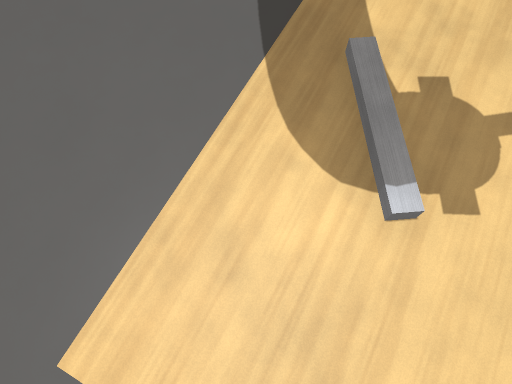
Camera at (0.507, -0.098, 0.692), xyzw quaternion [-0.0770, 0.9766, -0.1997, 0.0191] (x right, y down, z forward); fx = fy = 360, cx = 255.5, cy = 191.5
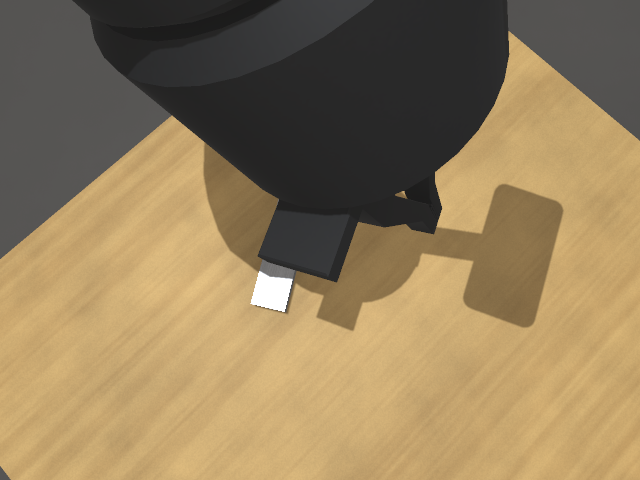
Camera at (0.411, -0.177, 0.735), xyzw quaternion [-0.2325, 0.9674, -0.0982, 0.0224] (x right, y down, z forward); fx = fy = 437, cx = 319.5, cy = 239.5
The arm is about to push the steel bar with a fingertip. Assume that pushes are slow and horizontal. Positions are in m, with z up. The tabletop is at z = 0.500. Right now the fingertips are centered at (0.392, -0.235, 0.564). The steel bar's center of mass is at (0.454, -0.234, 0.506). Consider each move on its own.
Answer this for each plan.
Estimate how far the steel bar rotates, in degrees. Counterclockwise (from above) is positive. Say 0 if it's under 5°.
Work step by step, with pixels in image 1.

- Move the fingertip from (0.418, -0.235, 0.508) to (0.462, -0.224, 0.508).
Center of mass: (379, 120)
Path: (440, 126) to (365, 131)
Looking along the push, its line passes 0.008 m left of the center of mass.
Pushing on the left turns it clockwise.
Answer: -24

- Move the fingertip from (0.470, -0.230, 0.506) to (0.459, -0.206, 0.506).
Center of mass: (379, 120)
Path: (353, 122) to (369, 160)
Looking along the push, its line passes 0.016 m right of the center of mass.
The fingertip meets that side 80° from head-on, so it slides along it, and the force ends up near the center of mass.
Answer: 0

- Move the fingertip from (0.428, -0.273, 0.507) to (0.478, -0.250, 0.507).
Center of mass: (379, 120)
Path: (422, 74) to (341, 93)
Looking along the push, its line passes 0.025 m right of the center of mass.
Pushing on the right turns it counterclockwise.
Answer: 32

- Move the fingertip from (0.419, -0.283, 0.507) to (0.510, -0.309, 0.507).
Center of mass: (379, 120)
Path: (435, 64) to (300, 19)
Looking along the push, its line passes 0.056 m right of the center of mass.
Pushing on the right turns it counterclockwise.
Answer: 15

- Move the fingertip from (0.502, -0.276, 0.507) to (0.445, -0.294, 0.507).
Center of mass: (379, 120)
Path: (307, 58) to (394, 47)
Looking along the push, its line passes 0.054 m left of the center of mass.
Pushing on the left turns it clockwise.
Answer: -25

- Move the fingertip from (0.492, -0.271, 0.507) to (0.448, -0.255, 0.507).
Center of mass: (379, 120)
Path: (321, 65) to (390, 93)
Looking along the push, its line passes 0.021 m left of the center of mass.
Pushing on the left turns it clockwise.
Answer: -22

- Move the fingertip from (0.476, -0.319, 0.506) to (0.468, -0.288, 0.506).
Center of mass: (379, 120)
Path: (350, 16) to (360, 51)
The line of the push goes through the center of mass.
That leaves almost no lever to turn it.
Answer: 0

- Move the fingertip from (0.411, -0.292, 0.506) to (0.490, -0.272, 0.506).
Center of mass: (379, 120)
Path: (447, 57) to (325, 65)
Looking along the push, its line passes 0.045 m right of the center of mass.
Pushing on the right turns it counterclockwise.
Answer: 33
